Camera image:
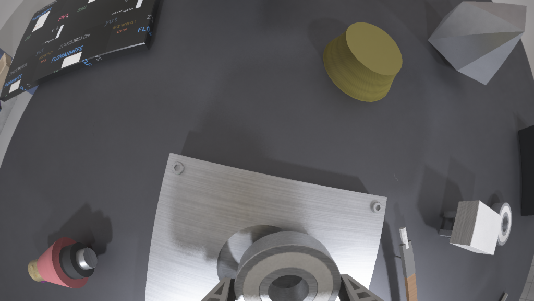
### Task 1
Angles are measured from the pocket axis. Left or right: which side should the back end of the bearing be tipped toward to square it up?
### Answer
Right
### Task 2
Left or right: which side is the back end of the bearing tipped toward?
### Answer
Left
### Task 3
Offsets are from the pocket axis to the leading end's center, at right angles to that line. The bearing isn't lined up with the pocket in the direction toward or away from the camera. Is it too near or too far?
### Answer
Too far
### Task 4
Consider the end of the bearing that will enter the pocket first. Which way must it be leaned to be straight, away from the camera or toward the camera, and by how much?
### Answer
Away from the camera, 9°
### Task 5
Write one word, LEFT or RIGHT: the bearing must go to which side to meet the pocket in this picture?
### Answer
LEFT
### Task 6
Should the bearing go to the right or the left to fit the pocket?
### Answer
It should go to the left.
